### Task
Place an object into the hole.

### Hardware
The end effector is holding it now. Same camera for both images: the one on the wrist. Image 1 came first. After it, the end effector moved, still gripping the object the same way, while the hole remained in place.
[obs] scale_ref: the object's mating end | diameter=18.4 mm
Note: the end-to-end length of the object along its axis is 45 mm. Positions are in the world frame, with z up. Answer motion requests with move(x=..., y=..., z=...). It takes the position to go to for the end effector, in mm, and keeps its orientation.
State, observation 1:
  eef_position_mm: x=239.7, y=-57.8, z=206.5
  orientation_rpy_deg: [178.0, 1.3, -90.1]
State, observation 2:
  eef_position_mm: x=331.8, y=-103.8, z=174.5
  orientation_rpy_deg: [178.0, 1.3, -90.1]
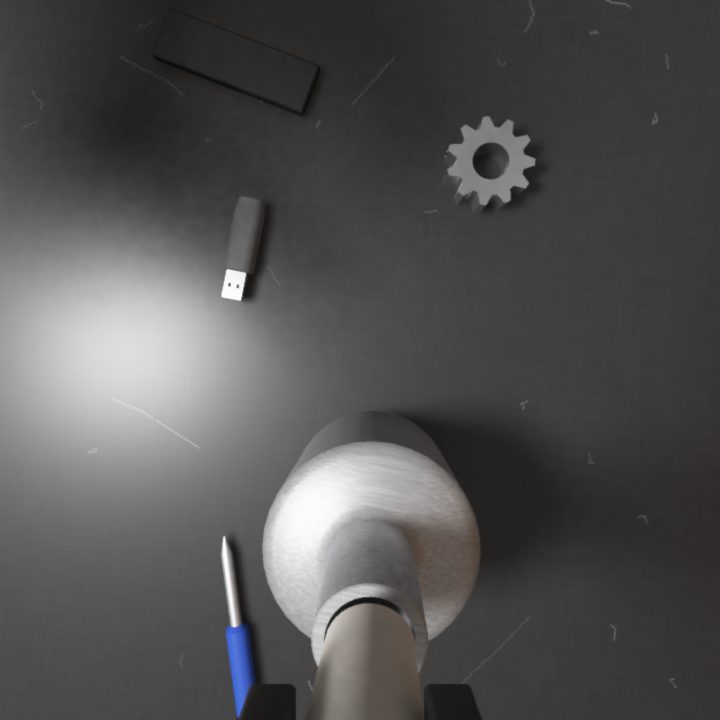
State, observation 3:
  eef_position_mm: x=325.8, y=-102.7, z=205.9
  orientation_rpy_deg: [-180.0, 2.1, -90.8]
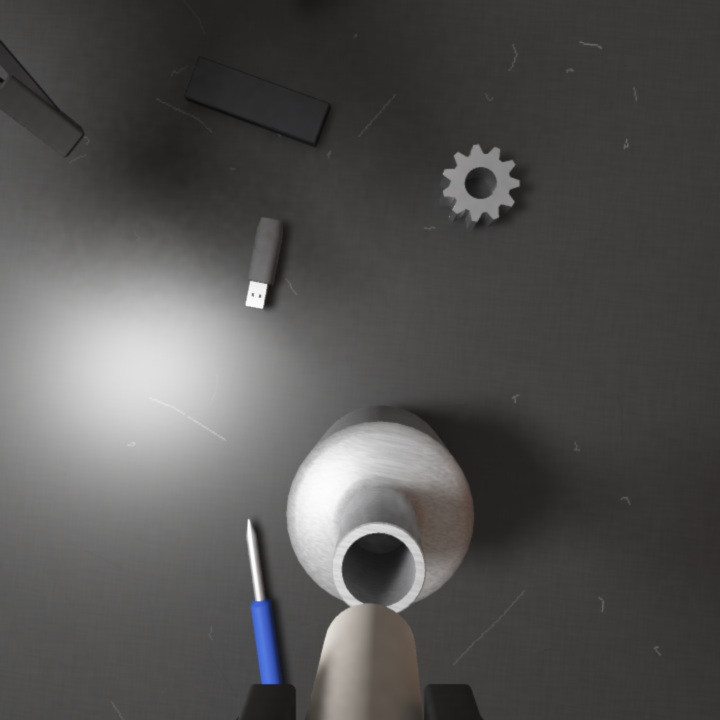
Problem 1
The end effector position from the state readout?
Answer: x=325.8, y=-102.7, z=205.9
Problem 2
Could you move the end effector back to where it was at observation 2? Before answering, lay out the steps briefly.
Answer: Now at x=325.8, y=-102.7, z=205.9
Move by x=6.0, y=-1.1, z=-31.4
x: 325.8 + 6.0 = 331.8
y: -102.7 - 1.1 = -103.8
z: 205.9 - 31.4 = 174.5
Answer: move(x=331.8, y=-103.8, z=174.5)
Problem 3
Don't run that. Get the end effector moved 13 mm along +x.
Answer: move(x=338.8, y=-102.7, z=205.9)
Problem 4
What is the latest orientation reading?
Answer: [-180.0, 2.1, -90.8]
